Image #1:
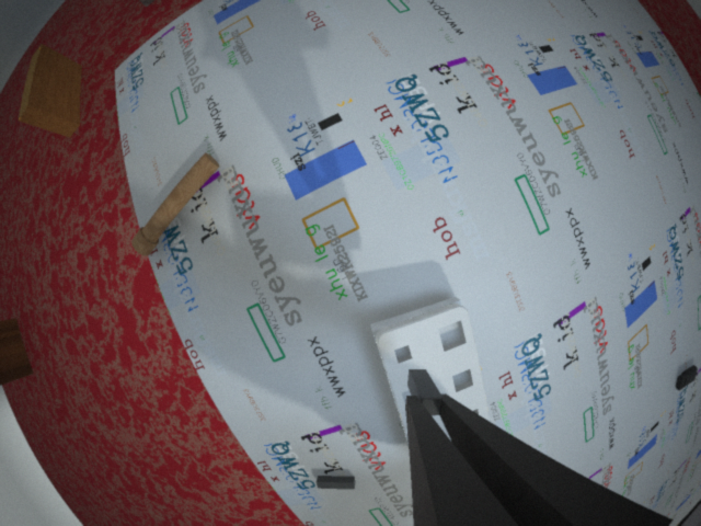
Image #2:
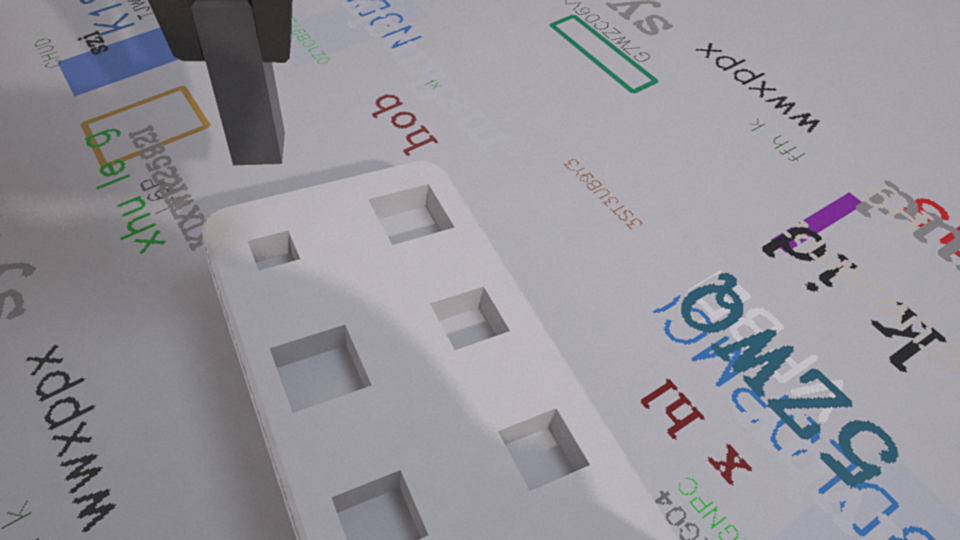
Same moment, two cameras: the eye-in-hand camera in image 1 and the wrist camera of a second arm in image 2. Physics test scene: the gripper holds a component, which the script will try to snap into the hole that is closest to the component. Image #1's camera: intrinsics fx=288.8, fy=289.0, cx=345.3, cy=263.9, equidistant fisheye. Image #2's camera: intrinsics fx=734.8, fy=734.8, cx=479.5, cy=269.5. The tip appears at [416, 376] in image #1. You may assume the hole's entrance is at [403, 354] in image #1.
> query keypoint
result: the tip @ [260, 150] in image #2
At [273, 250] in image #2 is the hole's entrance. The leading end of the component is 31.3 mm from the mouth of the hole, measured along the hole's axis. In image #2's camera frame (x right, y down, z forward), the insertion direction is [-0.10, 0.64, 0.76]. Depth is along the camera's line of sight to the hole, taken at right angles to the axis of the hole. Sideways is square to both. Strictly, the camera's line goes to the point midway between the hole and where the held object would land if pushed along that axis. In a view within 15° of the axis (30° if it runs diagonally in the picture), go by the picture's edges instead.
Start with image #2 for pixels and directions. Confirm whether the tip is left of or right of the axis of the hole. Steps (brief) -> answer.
Tip at [260, 150], hole at [273, 250]
Gap along the axis ≈ 31.3 mm
Pushed straight in, it lands at [278, 258]
Its miss has a component of 3.0 px right
Scale that way ≈ 4.62 px/mm
Offset = 3.0 / 4.62 = 0.6 mm
Final answer: Right
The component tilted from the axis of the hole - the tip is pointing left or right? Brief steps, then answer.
Tip at [260, 150]
30 mm back along its center line: [228, 8]
If it were straight, that would be at [235, 7]
The difference has a component of 7.4 px left
At about 6.53 px/mm, that's 7.4 / 6.53 = 1.1 mm
Its tail end leans asin(1.1 / 30) = 2° that way, so its tip points right
Final answer: Right
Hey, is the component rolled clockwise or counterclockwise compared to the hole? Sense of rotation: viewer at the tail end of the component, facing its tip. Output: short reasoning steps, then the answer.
Across its tip, its midline runs from [239, 151] to [280, 150]
Matched to the hole, that would run from [239, 155] to [280, 145]
So it's rolled about 19° clockwise
Final answer: Clockwise
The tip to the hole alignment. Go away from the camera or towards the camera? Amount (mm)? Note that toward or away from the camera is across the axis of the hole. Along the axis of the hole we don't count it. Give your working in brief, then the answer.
Image #2: tip at [260, 150], hole at [273, 250]
Image #1: tip at [416, 376], hole at [403, 354]
Let g be the gap along the axis, d the offset away from image #2's camera, and s the offset to the right in image #2
s ≈ 0.7 mm
In image #2 it looks 19.1 mm out along the axis: 0.67 g + 0.74 d = 19.1
In image #1 it looks 13.8 mm out along the axis: 0.36 g - 0.86 d + 0.36 s = 13.8
Solving: g = 31.4 mm, d = -2.6 mm
Final answer: Away, 2.6 mm
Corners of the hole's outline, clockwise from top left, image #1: [394, 350], [408, 345], [412, 358], [398, 363]
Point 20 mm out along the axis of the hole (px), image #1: [410, 365]
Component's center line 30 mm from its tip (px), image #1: [429, 403]
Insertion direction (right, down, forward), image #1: [0.01, 0.00, 1.00]
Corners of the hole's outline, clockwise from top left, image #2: [247, 241], [288, 230], [300, 259], [258, 270]
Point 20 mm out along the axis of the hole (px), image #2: [262, 185]
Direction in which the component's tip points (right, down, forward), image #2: [-0.06, 0.63, 0.77]
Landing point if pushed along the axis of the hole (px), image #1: [404, 358]
